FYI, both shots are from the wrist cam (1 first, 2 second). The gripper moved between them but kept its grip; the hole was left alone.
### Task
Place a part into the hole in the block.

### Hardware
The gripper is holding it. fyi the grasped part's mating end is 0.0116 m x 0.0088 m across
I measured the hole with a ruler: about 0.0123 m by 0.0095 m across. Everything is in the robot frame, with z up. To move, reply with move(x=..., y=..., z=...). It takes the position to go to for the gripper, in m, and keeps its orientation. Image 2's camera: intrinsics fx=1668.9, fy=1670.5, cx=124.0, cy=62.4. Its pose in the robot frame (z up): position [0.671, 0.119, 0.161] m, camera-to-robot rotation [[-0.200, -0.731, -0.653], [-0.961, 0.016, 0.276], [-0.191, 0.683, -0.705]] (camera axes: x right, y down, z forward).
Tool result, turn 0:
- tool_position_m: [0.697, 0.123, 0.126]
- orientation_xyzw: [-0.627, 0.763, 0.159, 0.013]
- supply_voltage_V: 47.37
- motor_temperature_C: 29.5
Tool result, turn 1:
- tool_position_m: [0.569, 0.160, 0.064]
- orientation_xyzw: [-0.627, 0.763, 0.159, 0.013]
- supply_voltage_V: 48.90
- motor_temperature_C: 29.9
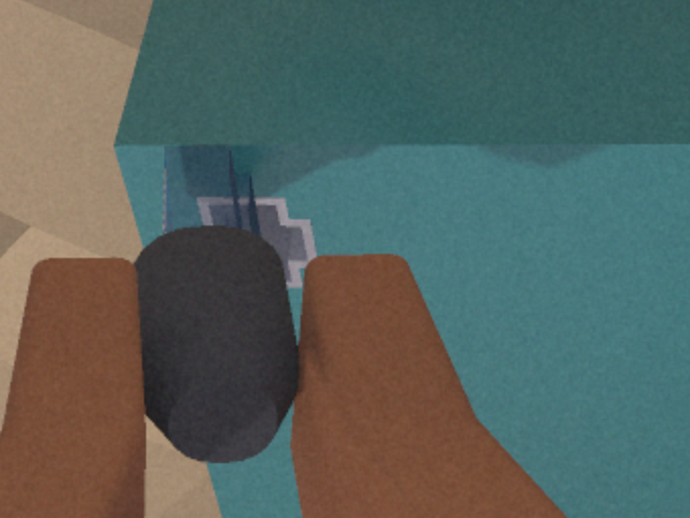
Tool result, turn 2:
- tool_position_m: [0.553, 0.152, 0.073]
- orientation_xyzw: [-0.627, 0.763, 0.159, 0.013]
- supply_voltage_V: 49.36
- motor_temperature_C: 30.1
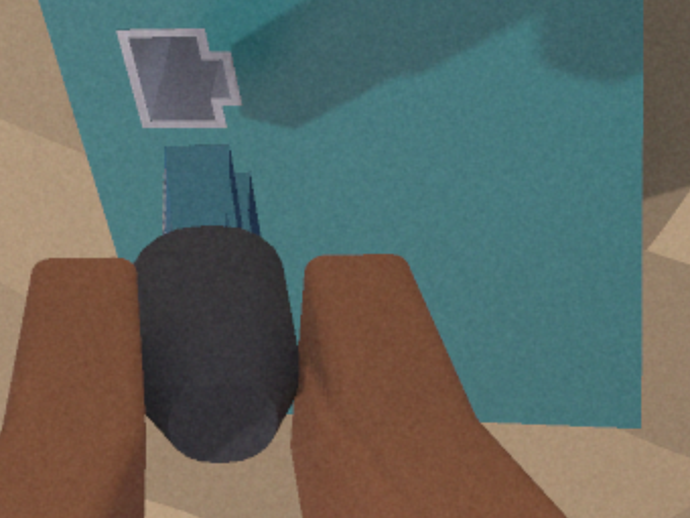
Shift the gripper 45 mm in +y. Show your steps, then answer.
Now at [0.553, 0.152, 0.073]
Move by [0.000, 0.045, 0.000]
x: 0.553 + 0.000 = 0.553
y: 0.152 + 0.045 = 0.197
z: 0.073 + 0.000 = 0.073
=> move(x=0.553, y=0.197, z=0.073)
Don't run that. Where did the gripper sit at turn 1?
[0.569, 0.160, 0.064]
